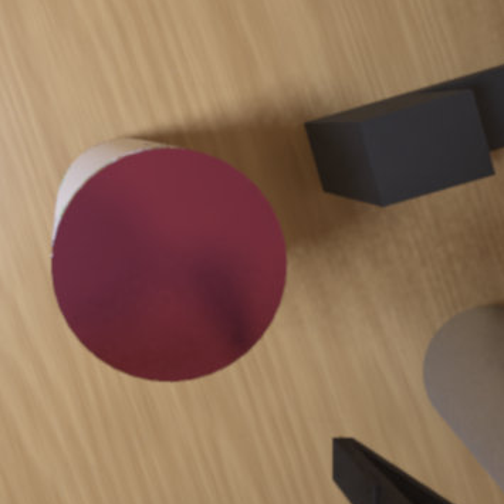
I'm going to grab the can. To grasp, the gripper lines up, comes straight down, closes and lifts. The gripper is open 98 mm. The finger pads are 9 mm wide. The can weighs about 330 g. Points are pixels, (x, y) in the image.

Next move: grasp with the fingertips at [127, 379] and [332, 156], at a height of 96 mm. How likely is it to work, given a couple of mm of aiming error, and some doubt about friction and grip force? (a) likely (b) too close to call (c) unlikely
b
